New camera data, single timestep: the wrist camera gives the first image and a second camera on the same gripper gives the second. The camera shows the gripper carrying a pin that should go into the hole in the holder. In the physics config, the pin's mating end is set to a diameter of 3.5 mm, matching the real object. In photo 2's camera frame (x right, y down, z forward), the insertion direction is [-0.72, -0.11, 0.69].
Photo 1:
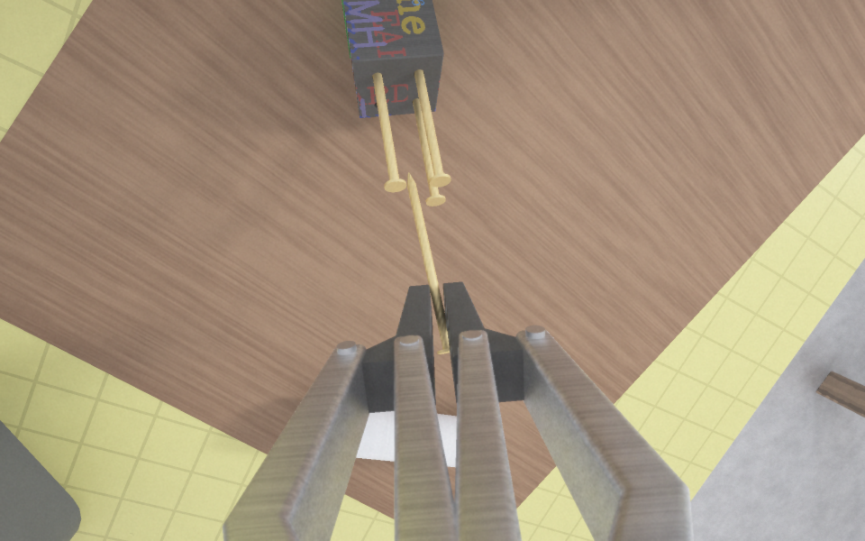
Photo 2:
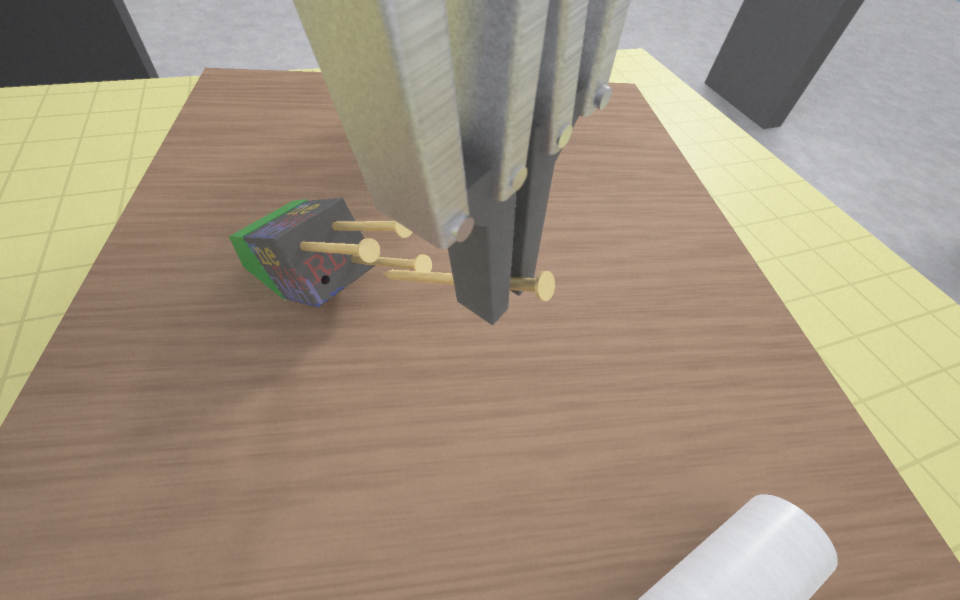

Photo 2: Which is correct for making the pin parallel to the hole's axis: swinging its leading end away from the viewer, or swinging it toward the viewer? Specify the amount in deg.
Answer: Away, 1°

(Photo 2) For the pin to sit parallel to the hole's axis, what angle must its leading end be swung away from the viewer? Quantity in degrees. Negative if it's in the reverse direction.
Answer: 1

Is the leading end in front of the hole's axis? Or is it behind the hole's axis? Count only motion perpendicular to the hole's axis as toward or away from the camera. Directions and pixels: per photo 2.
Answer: Behind

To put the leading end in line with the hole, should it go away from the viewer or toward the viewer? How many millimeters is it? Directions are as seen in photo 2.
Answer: Toward, 4.8 mm
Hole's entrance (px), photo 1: (379, 104)
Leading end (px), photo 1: (408, 172)
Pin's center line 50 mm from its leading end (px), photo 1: (435, 293)
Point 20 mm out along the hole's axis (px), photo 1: (385, 146)
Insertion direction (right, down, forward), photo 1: [-0.17, -0.95, 0.26]
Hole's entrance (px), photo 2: (325, 279)
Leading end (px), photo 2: (383, 273)
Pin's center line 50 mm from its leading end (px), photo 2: (484, 281)
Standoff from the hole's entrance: 33.5 mm
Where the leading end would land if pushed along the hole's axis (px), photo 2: (338, 268)
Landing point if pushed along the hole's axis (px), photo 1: (396, 101)
